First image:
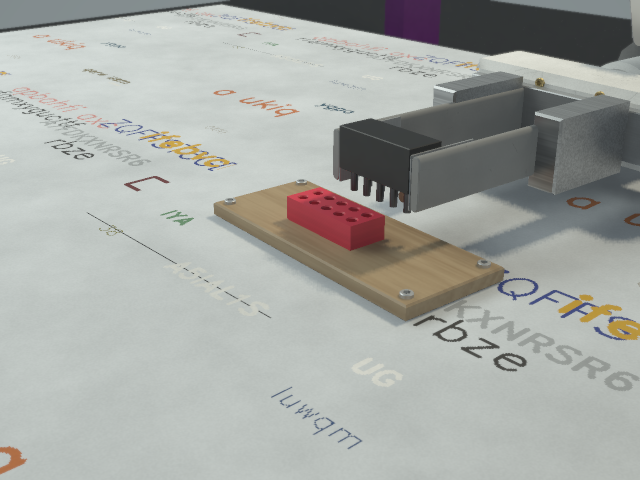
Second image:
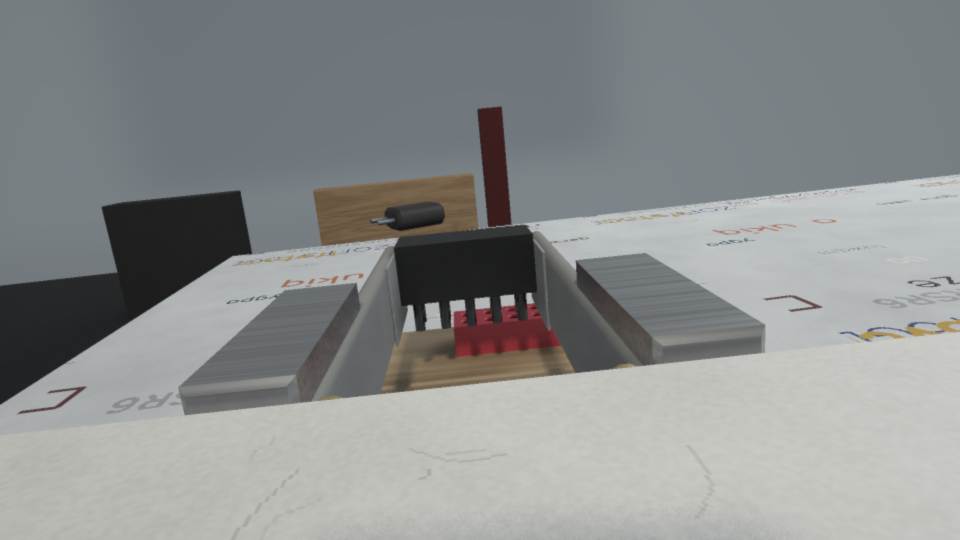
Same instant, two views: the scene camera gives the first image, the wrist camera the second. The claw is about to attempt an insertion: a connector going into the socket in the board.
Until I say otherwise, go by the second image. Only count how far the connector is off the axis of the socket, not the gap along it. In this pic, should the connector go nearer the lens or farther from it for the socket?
Farther
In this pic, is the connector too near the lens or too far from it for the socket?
Too near
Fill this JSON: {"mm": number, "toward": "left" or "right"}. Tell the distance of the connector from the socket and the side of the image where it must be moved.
{"mm": 14.1, "toward": "right"}
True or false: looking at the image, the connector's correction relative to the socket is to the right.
True
